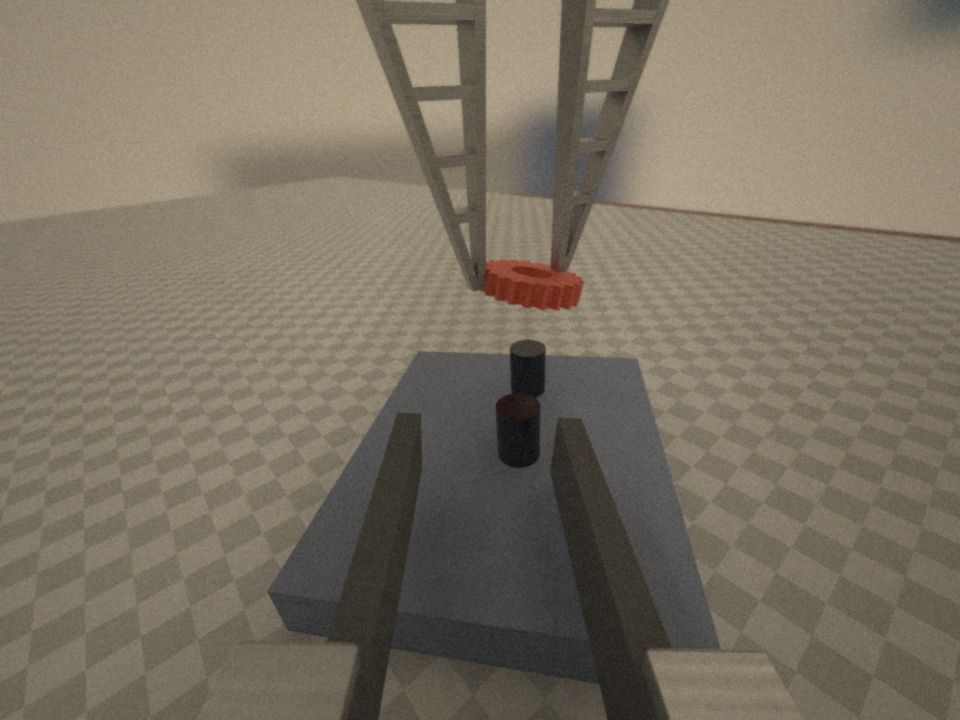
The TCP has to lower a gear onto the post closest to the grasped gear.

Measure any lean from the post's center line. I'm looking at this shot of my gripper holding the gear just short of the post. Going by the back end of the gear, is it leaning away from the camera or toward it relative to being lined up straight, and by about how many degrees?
Away from the camera, 6°
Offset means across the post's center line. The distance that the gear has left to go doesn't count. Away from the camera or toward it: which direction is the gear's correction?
Away from the camera.
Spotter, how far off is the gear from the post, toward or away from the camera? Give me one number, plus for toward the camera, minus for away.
+2 mm
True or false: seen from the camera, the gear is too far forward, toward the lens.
True
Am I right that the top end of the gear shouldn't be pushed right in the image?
Yes
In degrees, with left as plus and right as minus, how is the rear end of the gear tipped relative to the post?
-10°
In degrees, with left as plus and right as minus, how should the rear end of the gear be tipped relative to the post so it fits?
+10°
